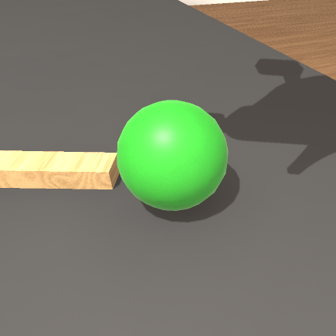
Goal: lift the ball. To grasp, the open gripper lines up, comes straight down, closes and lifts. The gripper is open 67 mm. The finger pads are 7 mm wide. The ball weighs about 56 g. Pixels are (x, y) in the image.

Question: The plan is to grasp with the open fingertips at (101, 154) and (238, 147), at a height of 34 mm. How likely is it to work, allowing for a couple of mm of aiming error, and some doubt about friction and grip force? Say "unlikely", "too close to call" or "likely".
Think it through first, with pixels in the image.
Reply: Way in: clear.
The fingers overlap it by 22 mm from their tips.
Width at the pads: 53 mm
Once gripped, the pads press on it about 15° from head-on.
Weight: about 56 g
Center of mass: (173, 155), 4 mm horizontally from the middle of where it's gripped
The pads can hold that.
Answer: likely
